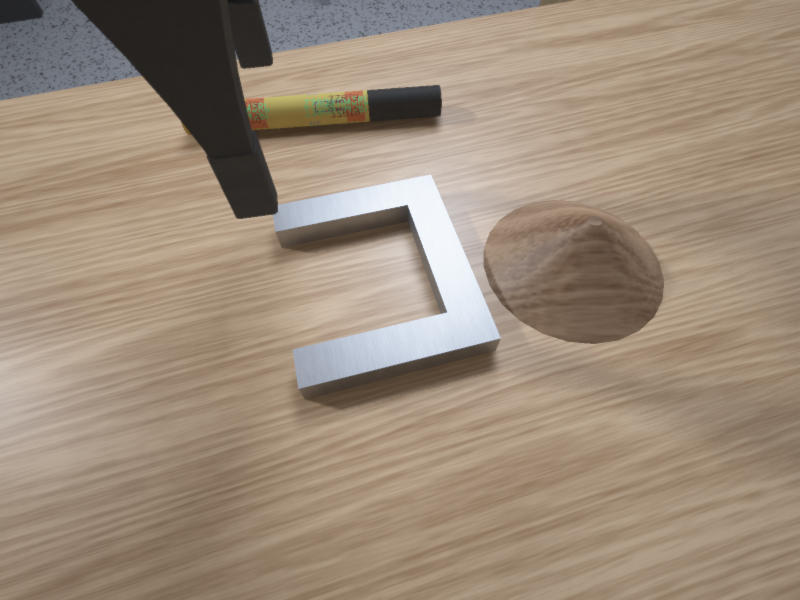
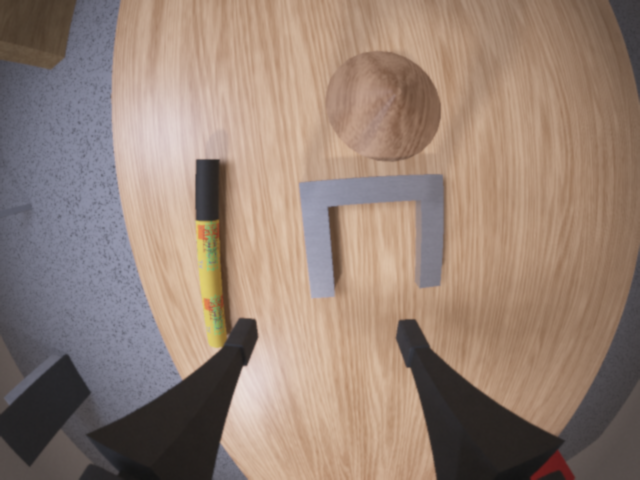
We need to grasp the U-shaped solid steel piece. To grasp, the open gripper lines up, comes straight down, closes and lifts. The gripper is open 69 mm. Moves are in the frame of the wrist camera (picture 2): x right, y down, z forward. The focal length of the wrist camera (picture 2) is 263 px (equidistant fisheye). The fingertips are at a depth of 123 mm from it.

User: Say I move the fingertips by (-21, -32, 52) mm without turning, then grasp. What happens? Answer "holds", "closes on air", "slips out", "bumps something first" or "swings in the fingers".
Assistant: holds
